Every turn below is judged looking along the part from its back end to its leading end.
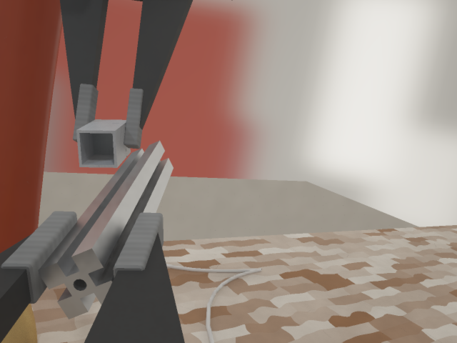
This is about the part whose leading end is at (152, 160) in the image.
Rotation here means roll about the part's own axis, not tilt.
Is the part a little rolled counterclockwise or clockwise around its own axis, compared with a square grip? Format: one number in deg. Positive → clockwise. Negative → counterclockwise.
-25
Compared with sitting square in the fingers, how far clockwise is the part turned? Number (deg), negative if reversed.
-25
